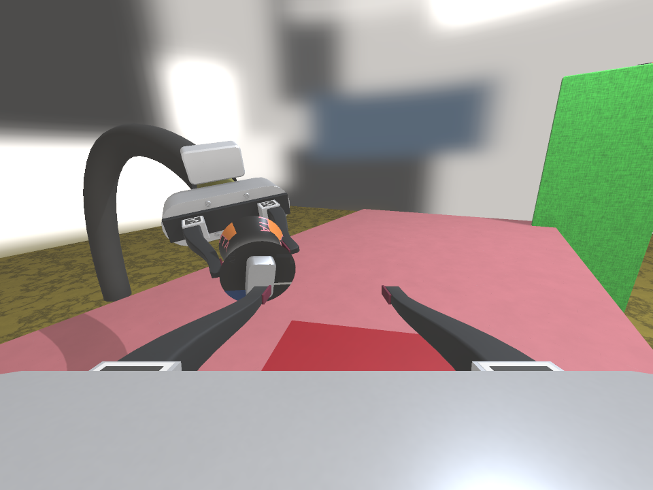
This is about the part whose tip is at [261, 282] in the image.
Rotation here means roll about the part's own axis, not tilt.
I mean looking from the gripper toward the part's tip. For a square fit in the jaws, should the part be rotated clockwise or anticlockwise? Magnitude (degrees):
14.1 degrees clockwise

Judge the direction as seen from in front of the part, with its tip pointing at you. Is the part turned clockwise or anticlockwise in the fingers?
clockwise

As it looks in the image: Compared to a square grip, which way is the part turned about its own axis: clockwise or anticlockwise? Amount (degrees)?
14.1 degrees clockwise

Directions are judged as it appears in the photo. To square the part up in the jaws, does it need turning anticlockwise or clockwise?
anticlockwise
